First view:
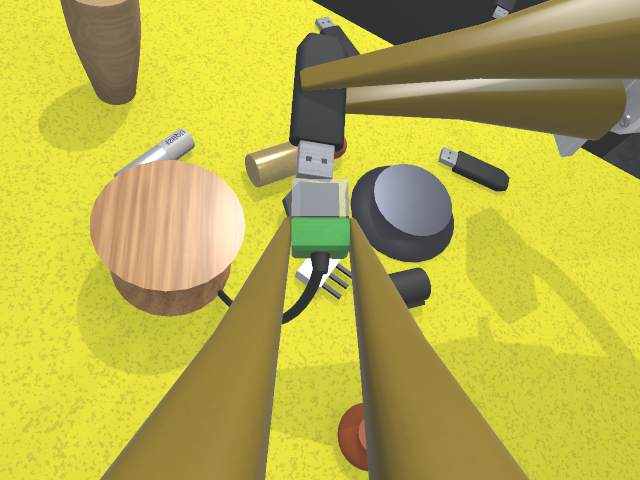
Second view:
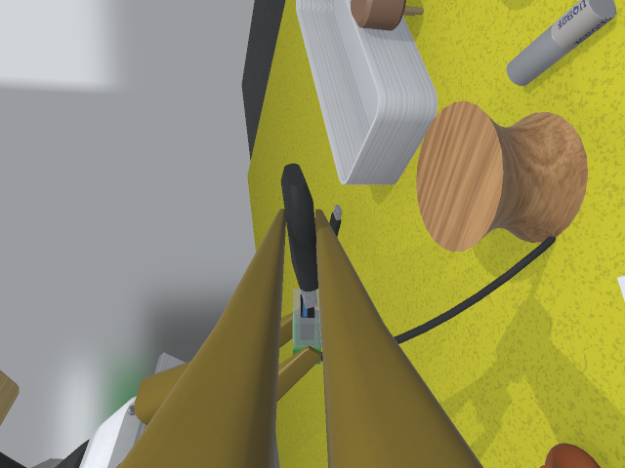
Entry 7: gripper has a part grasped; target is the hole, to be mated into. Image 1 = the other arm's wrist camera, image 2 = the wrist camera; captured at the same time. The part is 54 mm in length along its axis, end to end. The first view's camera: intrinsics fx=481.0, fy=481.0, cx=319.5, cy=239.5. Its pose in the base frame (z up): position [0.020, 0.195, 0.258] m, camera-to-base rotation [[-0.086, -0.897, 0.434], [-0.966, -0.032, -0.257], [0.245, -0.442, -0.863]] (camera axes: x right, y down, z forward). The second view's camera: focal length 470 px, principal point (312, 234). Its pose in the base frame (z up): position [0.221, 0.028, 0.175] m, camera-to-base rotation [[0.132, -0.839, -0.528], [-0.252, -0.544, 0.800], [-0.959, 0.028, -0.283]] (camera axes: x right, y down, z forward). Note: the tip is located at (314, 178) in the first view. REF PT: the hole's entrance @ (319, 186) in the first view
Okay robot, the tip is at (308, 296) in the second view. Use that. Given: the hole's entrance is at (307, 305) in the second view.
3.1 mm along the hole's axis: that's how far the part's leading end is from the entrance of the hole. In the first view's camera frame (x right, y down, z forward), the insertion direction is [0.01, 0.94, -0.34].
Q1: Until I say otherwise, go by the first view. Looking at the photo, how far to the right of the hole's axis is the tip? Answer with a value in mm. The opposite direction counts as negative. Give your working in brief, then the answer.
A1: Tip at (314, 178), hole at (319, 186)
Gap along the axis ≈ 3.1 mm
Pushed straight in, it lands at (314, 186)
Its miss has a component of 5.3 px to the left
Scale that way ≈ 3.0 px/mm
Offset = 5.3 / 3.0 = 1.8 mm
Final answer: -1.8
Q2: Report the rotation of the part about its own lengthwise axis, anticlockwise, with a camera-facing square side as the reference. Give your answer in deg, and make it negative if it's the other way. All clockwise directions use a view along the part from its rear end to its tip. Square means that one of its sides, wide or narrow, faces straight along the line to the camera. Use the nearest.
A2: 11
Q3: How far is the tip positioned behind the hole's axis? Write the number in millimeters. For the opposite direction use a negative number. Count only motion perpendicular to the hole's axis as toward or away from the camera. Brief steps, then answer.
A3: The first view: tip at (314, 178), hole at (319, 186)
The second view: tip at (308, 296), hole at (307, 305)
Let g be the gap along the axis, d the offset away from the first view's camera, and s the offset to the right in the first view
s ≈ -1.8 mm
In the first view it looks 2.7 mm out along the axis: 0.9 g - 0.45 d = 2.7
In the second view it looks 0.2 mm across the axis (right is positive): 1.0 d + 0.02 s = 0.2
Solving: g = 3.1 mm, d = 0.2 mm
Final answer: 0.2
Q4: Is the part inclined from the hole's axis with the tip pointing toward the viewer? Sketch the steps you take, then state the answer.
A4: Tip at (314, 178)
50 mm back along its center line: (322, 48)
If it were straight, that would be at (313, 57)
The difference has a component of 9.7 px toward the viewer
At about 1.93 px/mm, that's 9.7 / 1.93 = 5.0 mm
Its rear end leans asin(5.0 / 50) = 6° that way, so its tip points away from the viewer
Final answer: No
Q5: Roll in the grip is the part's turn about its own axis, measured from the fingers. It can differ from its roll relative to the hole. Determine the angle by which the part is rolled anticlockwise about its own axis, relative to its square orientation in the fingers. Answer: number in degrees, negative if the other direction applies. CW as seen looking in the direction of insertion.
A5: 13
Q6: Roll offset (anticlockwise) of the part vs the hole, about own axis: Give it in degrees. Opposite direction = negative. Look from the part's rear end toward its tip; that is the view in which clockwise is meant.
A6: 11
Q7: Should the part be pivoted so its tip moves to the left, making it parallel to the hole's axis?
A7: No
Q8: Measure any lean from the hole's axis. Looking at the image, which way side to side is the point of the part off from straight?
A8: Left
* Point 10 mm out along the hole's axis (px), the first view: (319, 159)
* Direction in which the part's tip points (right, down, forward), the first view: [-0.06, 0.97, -0.25]
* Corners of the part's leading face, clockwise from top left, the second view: (298, 286), (310, 283), (318, 306), (305, 309)
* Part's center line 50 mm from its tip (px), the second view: (295, 185)
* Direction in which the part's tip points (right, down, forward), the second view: [0.07, 0.76, 0.65]
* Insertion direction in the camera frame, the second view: [-0.03, 0.80, 0.59]
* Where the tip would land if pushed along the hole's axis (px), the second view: (308, 302)
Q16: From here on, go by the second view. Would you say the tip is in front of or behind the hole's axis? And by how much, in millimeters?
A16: Behind, 1.8 mm
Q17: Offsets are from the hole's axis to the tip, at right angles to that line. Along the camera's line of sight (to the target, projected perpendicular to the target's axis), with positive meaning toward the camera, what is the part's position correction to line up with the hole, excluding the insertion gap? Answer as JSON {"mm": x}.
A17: {"mm": 1.8}
